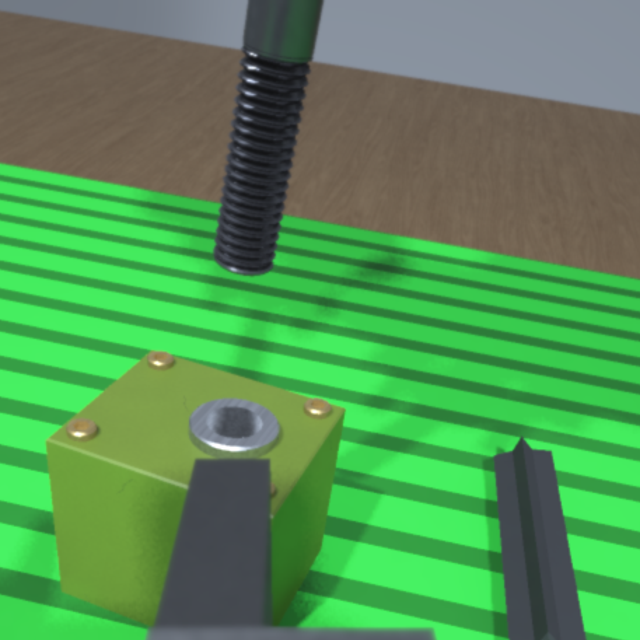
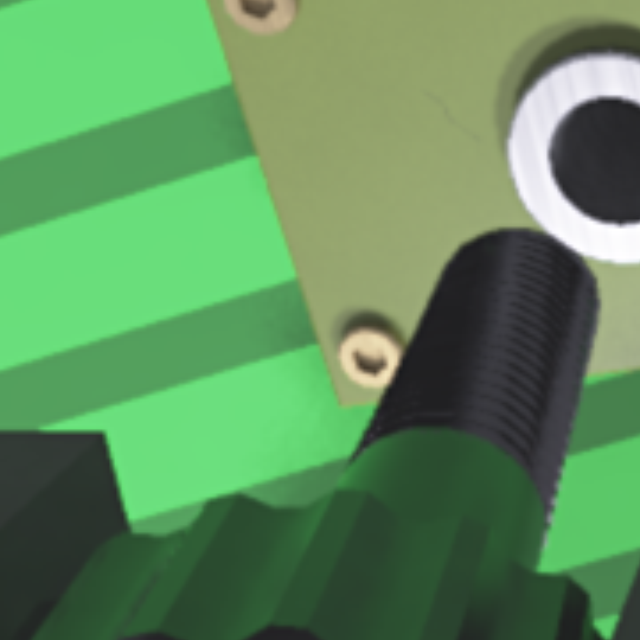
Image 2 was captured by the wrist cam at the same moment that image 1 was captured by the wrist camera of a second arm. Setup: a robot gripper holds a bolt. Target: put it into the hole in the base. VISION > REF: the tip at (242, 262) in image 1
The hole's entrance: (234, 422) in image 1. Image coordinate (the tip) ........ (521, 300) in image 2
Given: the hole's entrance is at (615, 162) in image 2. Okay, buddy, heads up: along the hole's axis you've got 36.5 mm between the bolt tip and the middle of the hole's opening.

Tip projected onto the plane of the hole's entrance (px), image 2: (607, 162)
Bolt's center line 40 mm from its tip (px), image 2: (432, 546)
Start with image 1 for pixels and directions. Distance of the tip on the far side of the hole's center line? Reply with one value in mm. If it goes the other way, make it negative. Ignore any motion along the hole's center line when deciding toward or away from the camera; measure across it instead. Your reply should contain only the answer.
+0.4
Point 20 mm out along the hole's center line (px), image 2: (573, 230)
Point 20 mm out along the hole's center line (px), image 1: (240, 340)
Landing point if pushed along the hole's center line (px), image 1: (231, 420)
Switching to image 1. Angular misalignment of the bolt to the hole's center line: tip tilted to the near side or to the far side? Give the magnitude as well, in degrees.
Far side, 2 degrees
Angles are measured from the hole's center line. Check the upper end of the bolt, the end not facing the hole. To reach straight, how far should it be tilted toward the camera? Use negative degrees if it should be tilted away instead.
-2°
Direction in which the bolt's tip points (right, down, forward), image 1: [-0.19, 0.73, 0.65]
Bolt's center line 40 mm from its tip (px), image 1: (281, 29)
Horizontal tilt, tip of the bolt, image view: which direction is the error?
Left
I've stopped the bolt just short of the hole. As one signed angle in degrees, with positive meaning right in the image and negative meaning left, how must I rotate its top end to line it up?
-5°
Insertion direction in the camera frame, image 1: [-0.10, 0.77, 0.63]
